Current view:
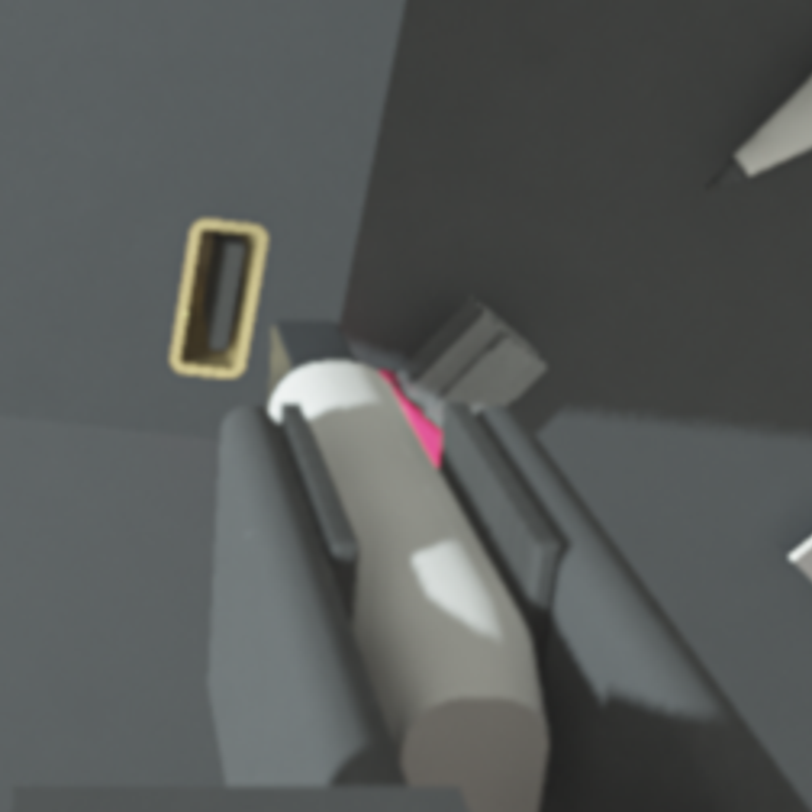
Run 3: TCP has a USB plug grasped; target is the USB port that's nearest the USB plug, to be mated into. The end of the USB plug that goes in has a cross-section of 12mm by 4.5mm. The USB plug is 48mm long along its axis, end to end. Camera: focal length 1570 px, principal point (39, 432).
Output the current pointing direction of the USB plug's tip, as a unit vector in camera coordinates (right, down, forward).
[0.00, -0.39, 0.92]

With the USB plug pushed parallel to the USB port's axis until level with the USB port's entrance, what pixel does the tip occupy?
(264, 290)

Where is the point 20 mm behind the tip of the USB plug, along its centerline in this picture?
(349, 522)

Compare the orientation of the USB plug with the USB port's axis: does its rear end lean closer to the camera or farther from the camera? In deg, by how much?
1 degree closer

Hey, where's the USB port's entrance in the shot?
(218, 300)

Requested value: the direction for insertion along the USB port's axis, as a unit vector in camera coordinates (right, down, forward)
[0.02, -0.42, 0.91]

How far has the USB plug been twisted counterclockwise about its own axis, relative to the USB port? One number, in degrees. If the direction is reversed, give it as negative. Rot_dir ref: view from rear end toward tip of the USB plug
6

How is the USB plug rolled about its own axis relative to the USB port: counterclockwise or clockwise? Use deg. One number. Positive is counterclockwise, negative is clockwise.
6

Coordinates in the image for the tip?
(299, 398)

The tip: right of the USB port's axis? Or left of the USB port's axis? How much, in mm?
4.0 mm right

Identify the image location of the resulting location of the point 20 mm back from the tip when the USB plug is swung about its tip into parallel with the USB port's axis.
(341, 529)
